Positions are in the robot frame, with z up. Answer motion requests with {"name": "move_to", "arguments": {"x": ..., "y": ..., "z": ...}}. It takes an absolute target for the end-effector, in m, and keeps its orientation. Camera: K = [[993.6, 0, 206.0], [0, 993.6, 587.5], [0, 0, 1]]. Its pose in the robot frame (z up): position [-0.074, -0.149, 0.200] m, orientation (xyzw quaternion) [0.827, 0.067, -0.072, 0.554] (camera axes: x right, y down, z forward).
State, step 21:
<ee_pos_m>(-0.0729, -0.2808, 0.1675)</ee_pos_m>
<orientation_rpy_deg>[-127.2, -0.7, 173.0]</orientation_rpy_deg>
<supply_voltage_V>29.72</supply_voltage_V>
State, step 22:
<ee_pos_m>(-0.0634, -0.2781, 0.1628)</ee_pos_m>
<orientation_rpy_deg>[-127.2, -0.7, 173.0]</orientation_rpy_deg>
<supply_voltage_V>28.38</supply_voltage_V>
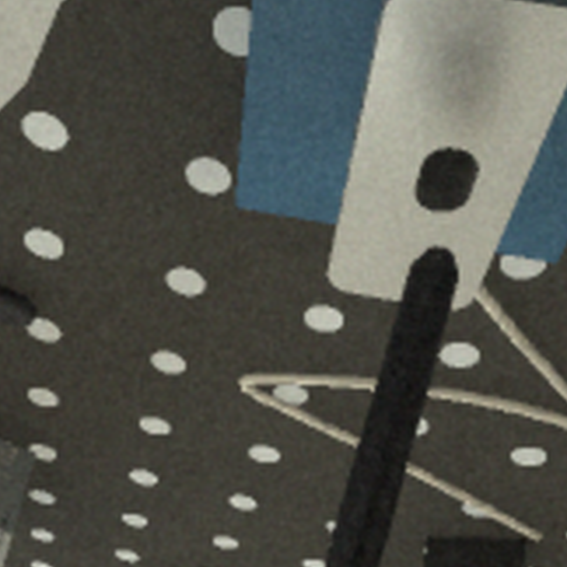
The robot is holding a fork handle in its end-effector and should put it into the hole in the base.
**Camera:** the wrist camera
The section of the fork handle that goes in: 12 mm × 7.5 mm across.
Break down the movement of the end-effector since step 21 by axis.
(0.0095, 0.0027, -0.0047)
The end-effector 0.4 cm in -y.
{"name": "move_to", "arguments": {"x": -0.0634, "y": -0.2821, "z": 0.1628}}
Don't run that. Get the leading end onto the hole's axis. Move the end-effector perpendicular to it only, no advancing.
{"name": "move_to", "arguments": {"x": -0.0635, "y": -0.2802, "z": 0.1628}}
